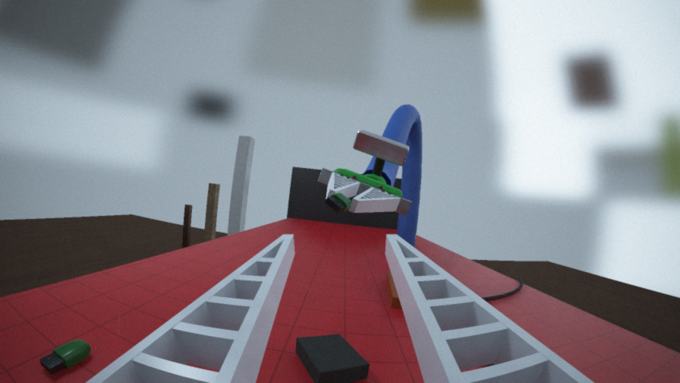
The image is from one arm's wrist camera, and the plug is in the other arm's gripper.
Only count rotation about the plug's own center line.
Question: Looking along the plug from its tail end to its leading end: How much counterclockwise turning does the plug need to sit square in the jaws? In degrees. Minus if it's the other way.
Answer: -16

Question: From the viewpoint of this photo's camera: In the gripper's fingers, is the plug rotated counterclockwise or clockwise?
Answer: clockwise

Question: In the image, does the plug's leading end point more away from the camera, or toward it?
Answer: toward
